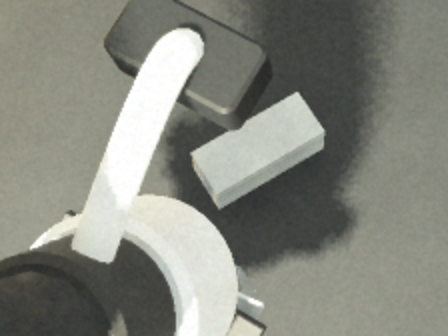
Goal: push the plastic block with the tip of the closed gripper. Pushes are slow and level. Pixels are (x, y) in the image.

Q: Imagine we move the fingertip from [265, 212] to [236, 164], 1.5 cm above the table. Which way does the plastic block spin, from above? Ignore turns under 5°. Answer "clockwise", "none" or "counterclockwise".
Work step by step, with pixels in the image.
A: In the image, it goes mostly up.
The center of mass is at [258, 150].
The push's line passes left of the center of mass.
Pushing up, left of the center of mass, turns it clockwise.
Answer: clockwise
